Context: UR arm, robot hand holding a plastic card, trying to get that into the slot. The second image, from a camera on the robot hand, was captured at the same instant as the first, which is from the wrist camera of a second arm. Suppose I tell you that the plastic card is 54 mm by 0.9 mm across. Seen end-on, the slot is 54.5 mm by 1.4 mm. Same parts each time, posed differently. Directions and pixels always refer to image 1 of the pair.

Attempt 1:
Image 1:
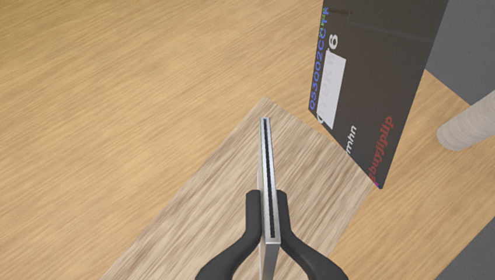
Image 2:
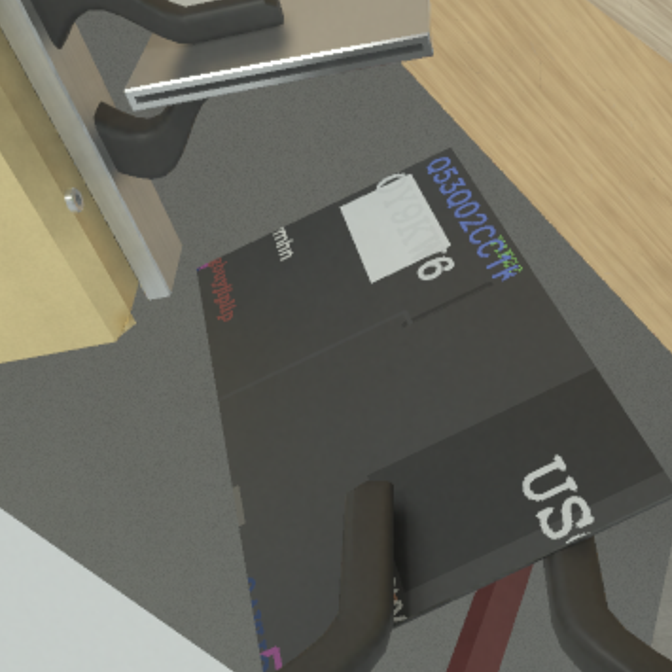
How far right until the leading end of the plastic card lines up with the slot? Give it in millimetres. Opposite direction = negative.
-21.3

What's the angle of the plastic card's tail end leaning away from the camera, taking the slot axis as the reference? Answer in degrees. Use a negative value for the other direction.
15.4

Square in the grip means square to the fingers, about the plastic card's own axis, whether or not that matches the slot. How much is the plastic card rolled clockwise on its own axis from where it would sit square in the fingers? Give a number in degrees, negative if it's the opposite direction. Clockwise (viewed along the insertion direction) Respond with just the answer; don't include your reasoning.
-19.7

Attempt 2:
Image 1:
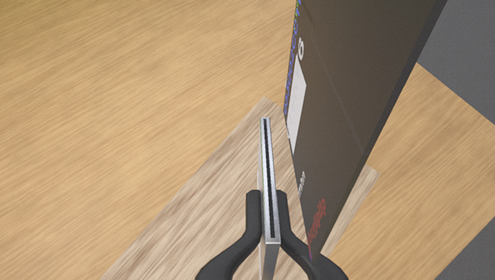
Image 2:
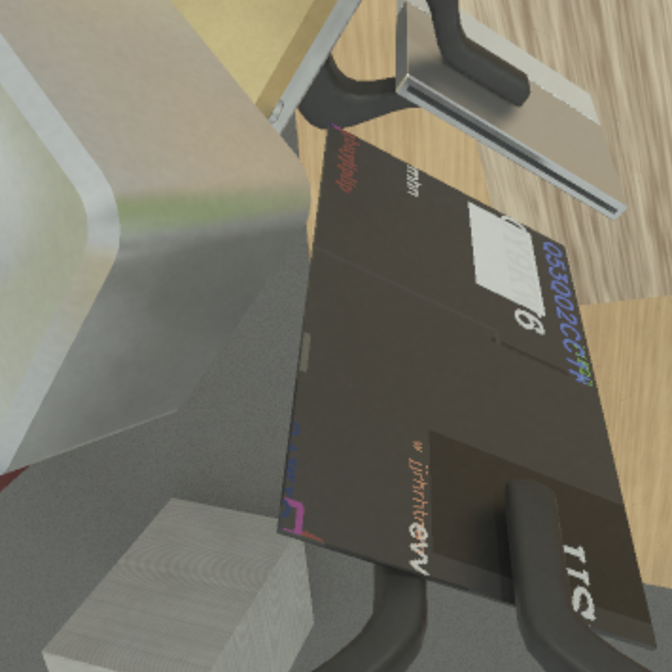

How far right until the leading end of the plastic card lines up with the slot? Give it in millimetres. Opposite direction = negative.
-8.8

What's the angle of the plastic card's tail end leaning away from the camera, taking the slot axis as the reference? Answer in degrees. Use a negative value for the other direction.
0.0

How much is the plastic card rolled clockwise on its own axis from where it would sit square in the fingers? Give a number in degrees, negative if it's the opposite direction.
31.6

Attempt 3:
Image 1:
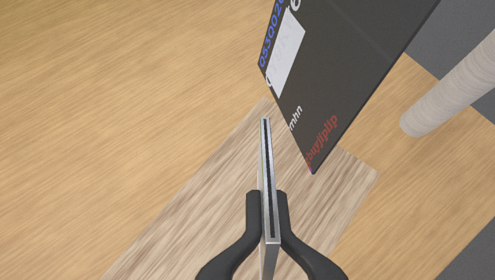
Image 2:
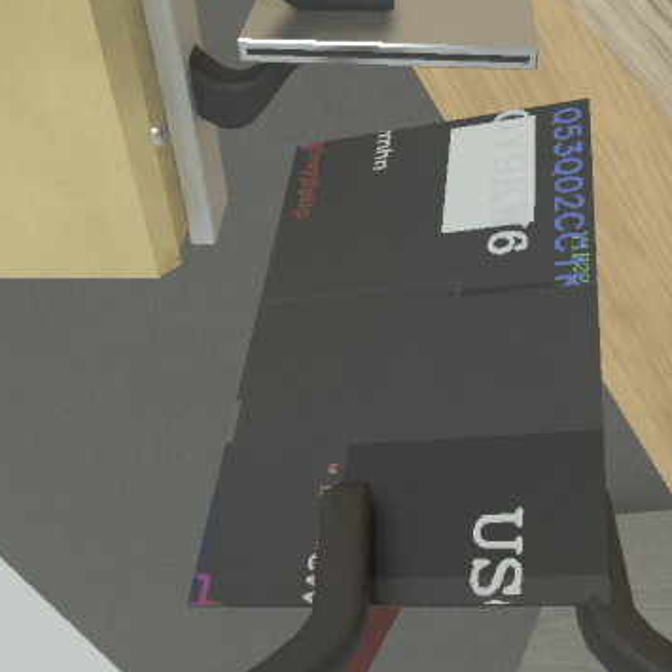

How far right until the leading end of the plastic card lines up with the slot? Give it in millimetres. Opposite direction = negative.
-2.5

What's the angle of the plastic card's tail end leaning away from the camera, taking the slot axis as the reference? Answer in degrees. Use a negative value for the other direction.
-1.0

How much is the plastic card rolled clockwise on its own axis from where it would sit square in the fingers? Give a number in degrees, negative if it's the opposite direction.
-16.7
